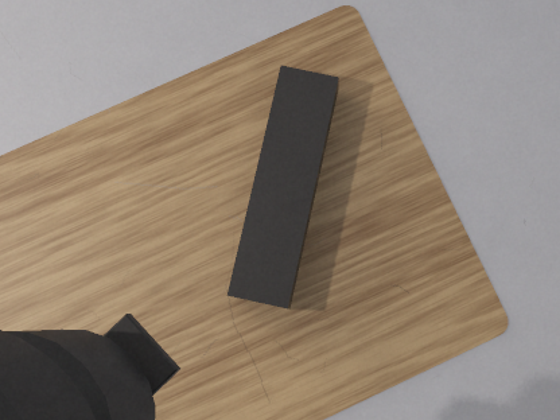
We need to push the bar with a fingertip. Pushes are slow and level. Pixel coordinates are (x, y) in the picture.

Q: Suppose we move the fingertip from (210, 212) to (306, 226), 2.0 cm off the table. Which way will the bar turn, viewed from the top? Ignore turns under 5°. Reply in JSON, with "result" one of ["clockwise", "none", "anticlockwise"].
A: {"result": "anticlockwise"}
